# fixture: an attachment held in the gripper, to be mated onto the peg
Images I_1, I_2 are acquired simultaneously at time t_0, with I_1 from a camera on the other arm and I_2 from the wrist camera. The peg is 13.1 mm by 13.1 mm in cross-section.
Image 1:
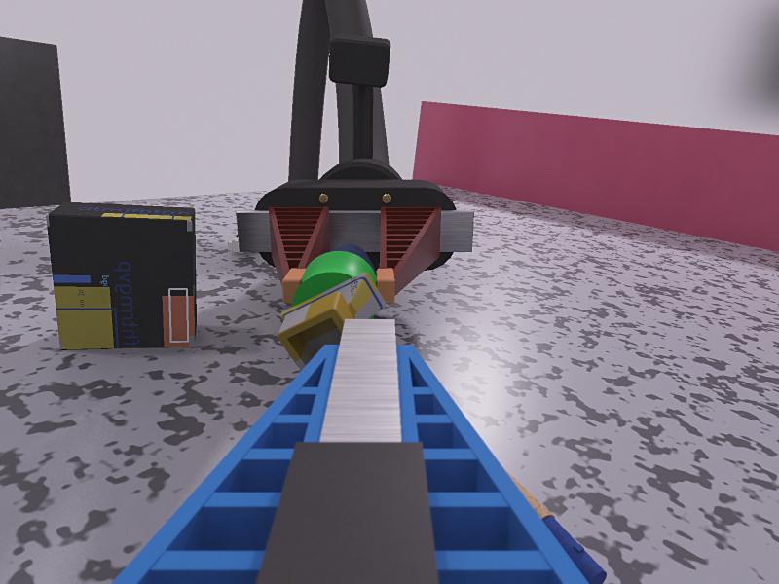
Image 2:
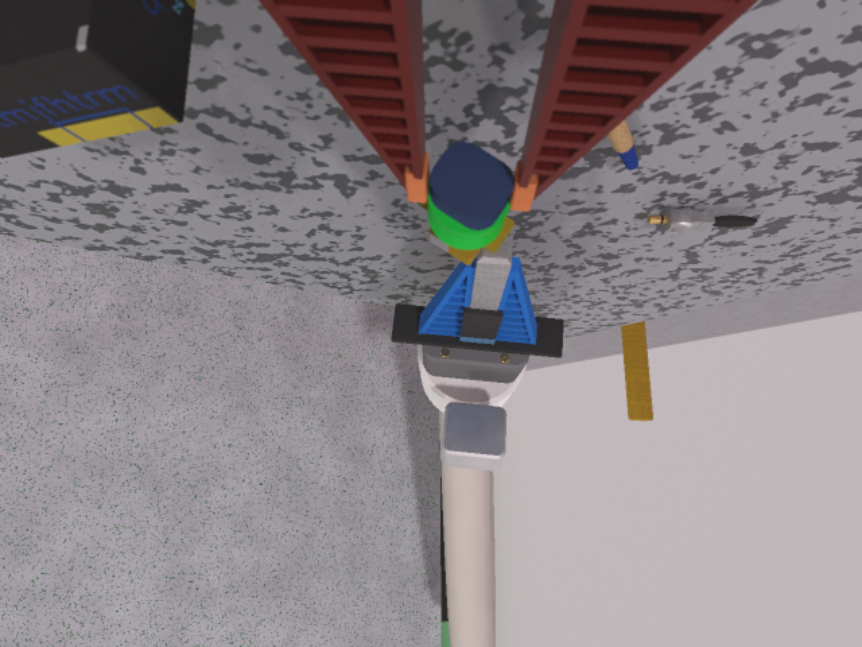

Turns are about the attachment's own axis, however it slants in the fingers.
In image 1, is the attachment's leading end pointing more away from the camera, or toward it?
toward
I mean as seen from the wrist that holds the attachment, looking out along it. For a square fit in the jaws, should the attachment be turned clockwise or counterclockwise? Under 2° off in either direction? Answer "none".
counterclockwise
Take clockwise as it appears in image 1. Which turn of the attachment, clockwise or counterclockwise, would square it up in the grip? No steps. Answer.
clockwise
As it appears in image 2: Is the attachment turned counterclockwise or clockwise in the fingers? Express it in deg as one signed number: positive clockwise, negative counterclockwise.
28
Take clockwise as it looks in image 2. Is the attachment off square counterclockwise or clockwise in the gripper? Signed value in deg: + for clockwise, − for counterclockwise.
28
